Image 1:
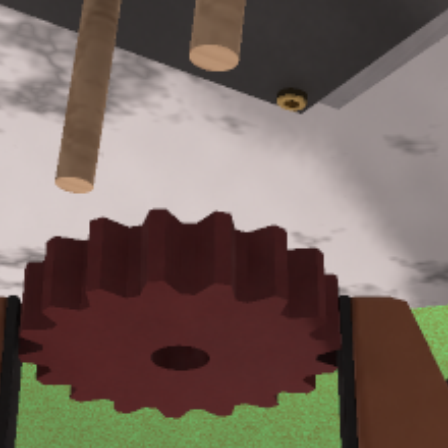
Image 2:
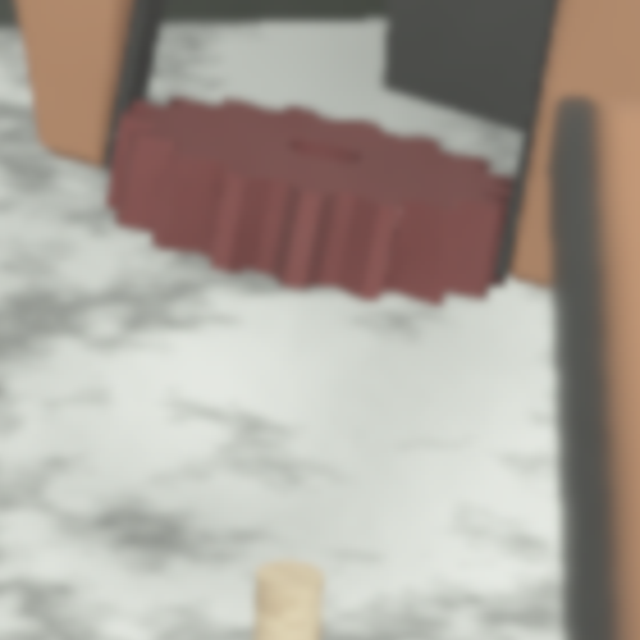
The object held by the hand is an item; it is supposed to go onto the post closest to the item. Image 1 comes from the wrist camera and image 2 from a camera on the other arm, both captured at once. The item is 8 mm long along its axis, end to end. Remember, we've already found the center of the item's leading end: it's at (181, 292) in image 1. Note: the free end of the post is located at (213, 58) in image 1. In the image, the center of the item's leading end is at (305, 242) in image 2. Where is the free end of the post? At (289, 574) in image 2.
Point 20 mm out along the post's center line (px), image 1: (194, 221)
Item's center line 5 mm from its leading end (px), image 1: (180, 335)
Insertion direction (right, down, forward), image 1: [0.10, -0.95, 0.29]
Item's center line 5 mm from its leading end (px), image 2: (317, 182)
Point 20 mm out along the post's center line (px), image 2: (300, 348)
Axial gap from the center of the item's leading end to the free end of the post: 29 mm
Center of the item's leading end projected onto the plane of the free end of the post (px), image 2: (290, 568)
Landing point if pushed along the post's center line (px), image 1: (210, 52)

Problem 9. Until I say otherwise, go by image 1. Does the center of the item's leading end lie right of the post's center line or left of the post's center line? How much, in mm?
1 mm left

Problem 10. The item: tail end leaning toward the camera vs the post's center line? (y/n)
Yes

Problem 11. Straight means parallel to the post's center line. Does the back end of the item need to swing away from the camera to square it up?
Yes

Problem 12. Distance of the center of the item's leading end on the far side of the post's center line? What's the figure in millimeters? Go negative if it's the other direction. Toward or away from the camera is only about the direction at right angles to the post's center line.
-1
